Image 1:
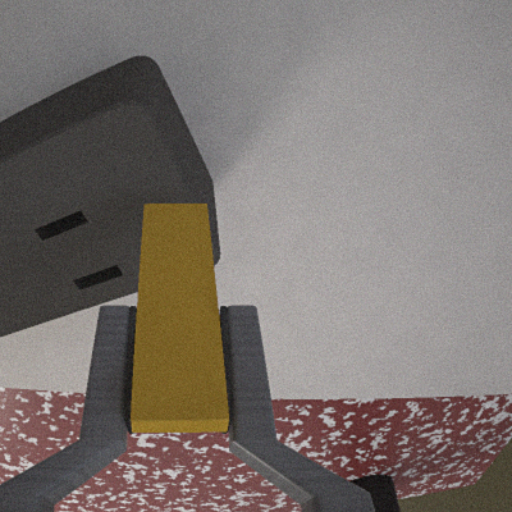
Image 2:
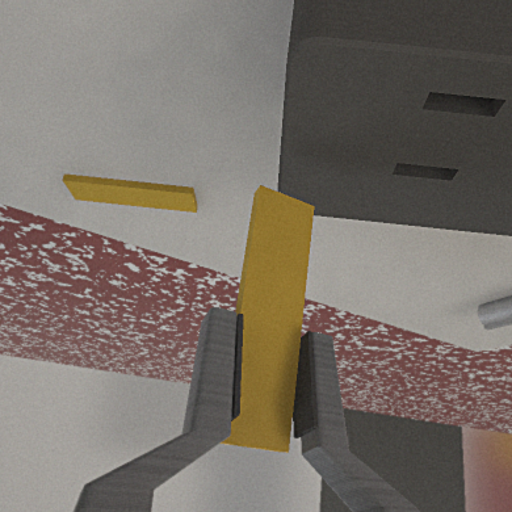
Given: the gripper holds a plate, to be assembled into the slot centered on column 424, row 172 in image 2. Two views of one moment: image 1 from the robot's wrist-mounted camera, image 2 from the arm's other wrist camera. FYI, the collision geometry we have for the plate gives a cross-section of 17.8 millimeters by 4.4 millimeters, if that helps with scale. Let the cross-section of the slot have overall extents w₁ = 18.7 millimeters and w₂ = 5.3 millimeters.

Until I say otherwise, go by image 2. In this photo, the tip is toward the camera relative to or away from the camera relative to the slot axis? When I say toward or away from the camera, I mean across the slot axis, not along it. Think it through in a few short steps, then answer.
Image 2: tip at (284, 199), slot at (424, 172)
Image 1: tip at (175, 209), slot at (61, 226)
Let g be the gap along the axis, d the offset away from image 2's camera, and s the offset to the right in image 2
s ≈ -41.2 mm
In image 2 it looks 2.4 mm out along the axis: 0.79 g + 0.61 d + 0.11 s = 2.4
In image 1 it looks -14.3 mm out along the axis: 0.61 g - 0.43 d + 0.66 s = -14.3
Solving: g = 15.2 mm, d = -8.4 mm
Final answer: toward
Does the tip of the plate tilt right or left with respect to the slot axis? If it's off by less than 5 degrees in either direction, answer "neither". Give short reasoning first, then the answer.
Tip at (284, 199)
50 mm back along its center line: (263, 362)
If it were straight, that would be at (267, 363)
The difference has a component of 3.7 px left
At about 3.8 px/mm, that's 3.7 / 3.8 = 1.0 mm
Its rear end leans asin(1.0 / 50) = 1° that way, so its tip points right
Final answer: neither
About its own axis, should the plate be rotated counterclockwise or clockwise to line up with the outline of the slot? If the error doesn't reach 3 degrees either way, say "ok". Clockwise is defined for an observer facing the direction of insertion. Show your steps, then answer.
Across its tip, its midline runs from (257, 188) to (310, 209)
Matched to the slot, that would run from (254, 195) to (314, 202)
So it's rolled about 23° clockwise
Final answer: counterclockwise
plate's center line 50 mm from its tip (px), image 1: (178, 340)
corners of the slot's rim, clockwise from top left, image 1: (34, 229), (80, 210), (88, 222), (42, 240)
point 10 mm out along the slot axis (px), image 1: (55, 244)
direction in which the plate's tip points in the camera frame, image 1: [-0.02, -0.70, 0.71]
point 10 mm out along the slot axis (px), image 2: (425, 199)
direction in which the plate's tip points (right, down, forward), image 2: [0.12, -0.94, 0.32]
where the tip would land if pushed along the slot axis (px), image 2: (289, 156)
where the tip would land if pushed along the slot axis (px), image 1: (175, 182)
